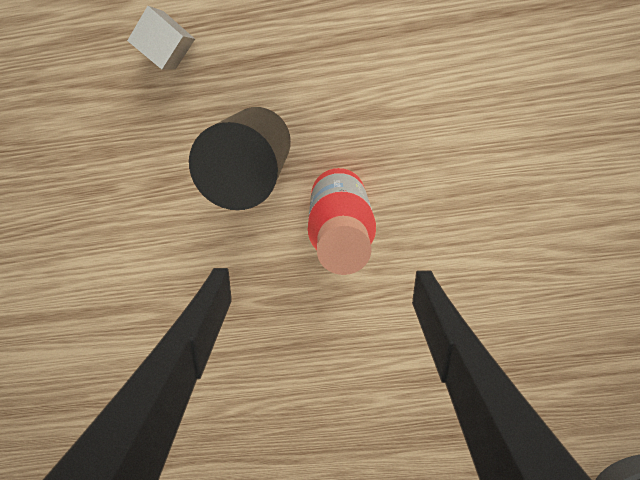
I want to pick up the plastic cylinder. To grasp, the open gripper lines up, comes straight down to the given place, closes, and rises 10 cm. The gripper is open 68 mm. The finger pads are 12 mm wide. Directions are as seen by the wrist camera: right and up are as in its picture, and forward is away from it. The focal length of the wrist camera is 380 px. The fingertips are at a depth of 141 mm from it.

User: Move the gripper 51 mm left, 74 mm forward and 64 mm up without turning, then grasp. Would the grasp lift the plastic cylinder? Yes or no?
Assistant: Yes

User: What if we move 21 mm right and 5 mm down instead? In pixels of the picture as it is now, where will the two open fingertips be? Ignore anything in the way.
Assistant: (286, 298) and (470, 301)

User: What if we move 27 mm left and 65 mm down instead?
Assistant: (157, 458) and (340, 461)
